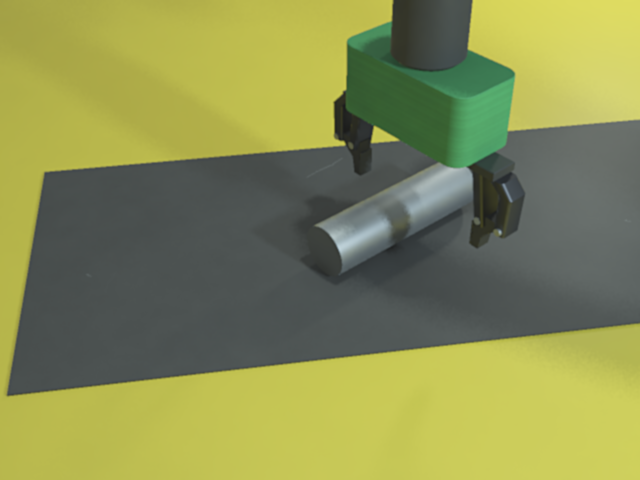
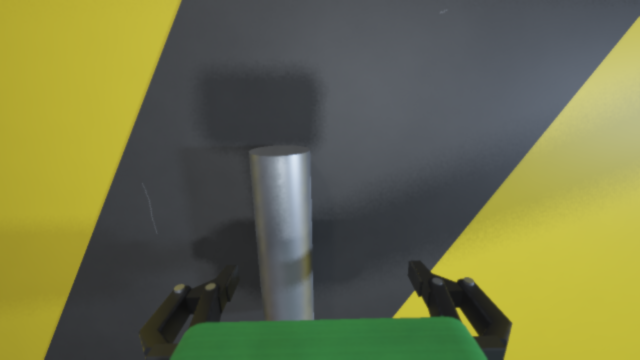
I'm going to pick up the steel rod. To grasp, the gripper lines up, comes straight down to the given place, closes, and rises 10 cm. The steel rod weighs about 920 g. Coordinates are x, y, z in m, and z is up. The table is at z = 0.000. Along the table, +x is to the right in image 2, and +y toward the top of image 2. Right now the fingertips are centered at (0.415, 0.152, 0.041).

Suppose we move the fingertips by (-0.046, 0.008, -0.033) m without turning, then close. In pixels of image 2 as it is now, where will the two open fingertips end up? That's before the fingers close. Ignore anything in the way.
(184, 233) and (325, 229)

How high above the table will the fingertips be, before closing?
0.008 m

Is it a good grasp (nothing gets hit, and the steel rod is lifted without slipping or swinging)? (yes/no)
yes

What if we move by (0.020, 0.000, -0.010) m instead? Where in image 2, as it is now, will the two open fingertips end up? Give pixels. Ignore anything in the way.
(276, 262) and (436, 258)

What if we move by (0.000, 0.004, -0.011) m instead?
(244, 255) and (403, 251)
